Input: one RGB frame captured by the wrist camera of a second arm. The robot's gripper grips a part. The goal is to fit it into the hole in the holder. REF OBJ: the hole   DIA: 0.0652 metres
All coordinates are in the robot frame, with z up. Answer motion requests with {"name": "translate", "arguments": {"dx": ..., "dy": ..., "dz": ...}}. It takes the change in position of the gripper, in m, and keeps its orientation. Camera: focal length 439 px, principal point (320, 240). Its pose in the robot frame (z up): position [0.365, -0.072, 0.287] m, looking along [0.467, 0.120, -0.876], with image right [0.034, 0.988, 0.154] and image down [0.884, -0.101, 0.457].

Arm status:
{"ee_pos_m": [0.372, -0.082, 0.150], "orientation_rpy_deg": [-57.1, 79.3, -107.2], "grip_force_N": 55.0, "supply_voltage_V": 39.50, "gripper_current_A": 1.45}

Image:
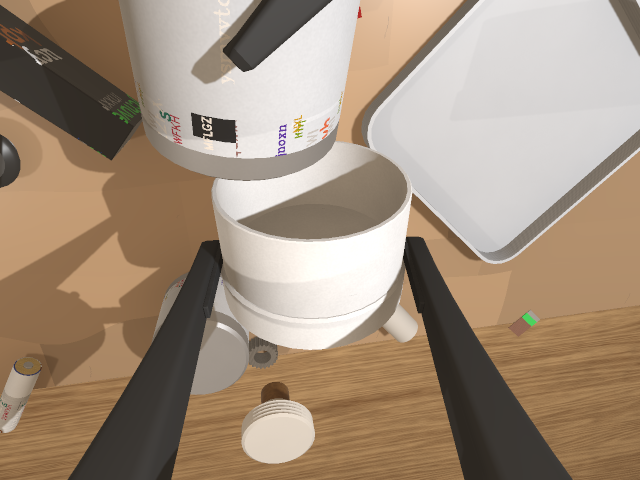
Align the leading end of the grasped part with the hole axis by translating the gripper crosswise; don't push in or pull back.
{"name": "translate", "arguments": {"dx": 0.002, "dy": 0.021, "dz": 0.011}}
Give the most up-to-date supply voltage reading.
39.50 V
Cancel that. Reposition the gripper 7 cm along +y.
{"name": "translate", "arguments": {"dx": 0.000, "dy": 0.070, "dz": 0.000}}
